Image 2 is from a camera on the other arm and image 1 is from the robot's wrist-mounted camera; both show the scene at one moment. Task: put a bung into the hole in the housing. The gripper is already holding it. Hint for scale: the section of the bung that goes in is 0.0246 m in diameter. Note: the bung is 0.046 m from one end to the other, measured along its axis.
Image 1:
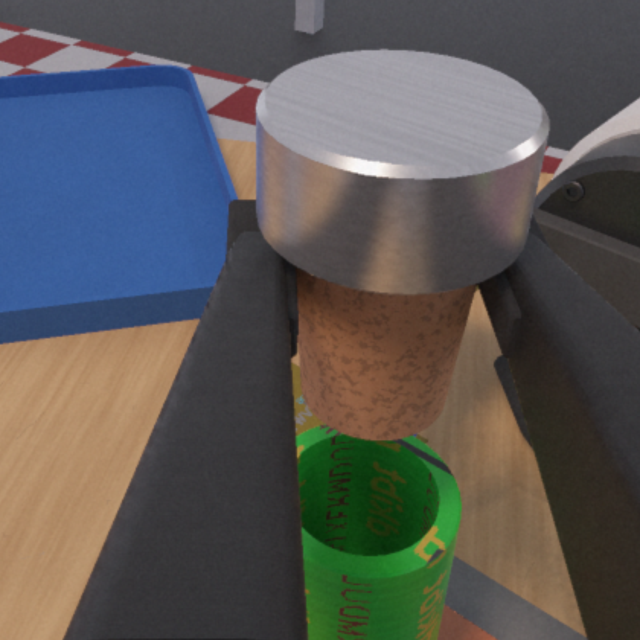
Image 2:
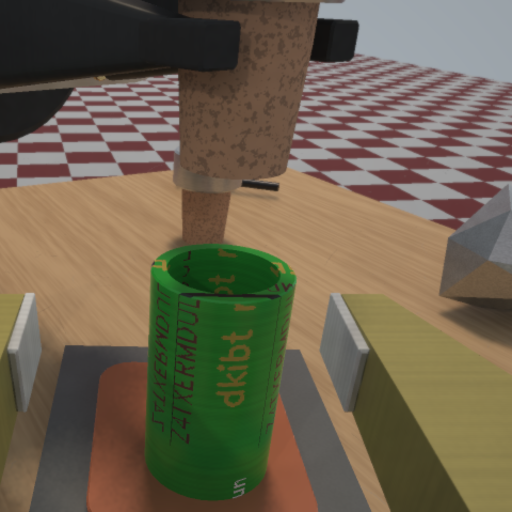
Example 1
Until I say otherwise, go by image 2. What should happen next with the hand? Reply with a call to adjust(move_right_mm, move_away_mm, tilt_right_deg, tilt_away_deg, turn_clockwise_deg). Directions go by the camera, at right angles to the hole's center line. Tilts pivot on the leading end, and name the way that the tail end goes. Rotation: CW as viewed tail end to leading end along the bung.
adjust(0.1, 0.0, 0, 0, 0)
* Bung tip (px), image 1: [372, 386]
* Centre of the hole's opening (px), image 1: [362, 490]
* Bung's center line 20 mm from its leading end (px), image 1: [383, 278]
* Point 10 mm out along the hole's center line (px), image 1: [366, 447]
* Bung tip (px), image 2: [232, 165]
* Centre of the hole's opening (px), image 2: [223, 269]
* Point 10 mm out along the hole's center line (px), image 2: [227, 226]
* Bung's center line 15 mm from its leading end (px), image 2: [240, 86]
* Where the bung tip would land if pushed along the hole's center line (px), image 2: [222, 269]
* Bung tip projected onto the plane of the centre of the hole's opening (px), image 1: [362, 490]

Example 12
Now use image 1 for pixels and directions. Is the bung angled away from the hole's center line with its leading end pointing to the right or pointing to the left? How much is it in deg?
0°
